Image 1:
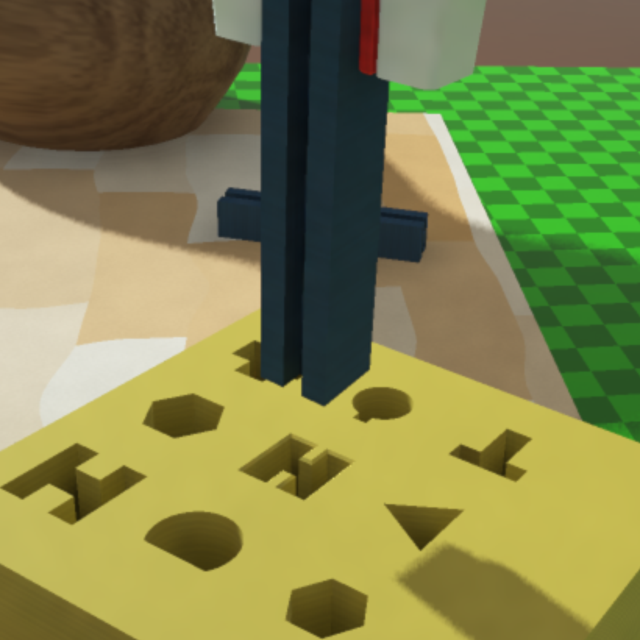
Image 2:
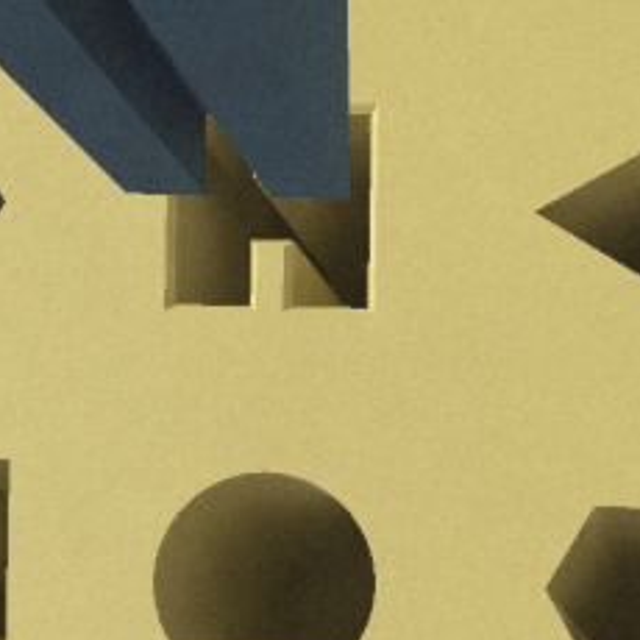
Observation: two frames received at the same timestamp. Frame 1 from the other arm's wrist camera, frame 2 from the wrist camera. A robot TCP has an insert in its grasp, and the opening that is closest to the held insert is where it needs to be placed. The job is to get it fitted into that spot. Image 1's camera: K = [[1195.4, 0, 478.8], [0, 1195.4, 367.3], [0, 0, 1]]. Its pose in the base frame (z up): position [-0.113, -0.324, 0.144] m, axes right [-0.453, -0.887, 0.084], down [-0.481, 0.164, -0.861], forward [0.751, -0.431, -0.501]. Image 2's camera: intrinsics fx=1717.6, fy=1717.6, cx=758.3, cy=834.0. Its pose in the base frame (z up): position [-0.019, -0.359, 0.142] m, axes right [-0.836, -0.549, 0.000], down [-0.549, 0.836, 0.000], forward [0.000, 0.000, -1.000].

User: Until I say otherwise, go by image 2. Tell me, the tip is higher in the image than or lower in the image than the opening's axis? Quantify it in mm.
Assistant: 0.2 mm lower

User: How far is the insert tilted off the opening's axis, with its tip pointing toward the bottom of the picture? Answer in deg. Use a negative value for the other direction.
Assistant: -4

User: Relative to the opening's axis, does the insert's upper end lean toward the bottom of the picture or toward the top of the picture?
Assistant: Down

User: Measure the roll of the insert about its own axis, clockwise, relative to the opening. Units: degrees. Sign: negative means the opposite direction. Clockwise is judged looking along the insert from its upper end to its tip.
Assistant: -1
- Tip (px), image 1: (315, 374)
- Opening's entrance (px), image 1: (297, 465)
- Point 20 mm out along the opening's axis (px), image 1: (298, 348)
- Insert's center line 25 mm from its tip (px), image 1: (321, 218)
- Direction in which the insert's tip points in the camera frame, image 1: [-0.11, 0.80, 0.58]
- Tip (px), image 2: (237, 84)
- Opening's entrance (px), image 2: (271, 207)
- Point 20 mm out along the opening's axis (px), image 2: (151, 53)
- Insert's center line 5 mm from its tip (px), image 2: (213, 46)
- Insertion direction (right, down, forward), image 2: [0.00, 0.00, 1.00]
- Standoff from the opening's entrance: 16.9 mm
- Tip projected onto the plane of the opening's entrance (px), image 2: (324, 209)
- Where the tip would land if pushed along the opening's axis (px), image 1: (314, 473)

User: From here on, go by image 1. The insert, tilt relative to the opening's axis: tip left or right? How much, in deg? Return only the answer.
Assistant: 1° left

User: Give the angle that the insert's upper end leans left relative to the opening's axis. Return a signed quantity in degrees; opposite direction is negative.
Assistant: -1

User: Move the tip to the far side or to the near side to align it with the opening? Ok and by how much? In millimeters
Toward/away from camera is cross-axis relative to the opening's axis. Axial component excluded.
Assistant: 2.0 mm to the far side

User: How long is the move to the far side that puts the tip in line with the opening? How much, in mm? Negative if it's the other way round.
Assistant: 2.0

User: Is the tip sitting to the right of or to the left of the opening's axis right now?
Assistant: Right

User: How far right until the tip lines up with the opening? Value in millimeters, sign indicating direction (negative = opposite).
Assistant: -2.5
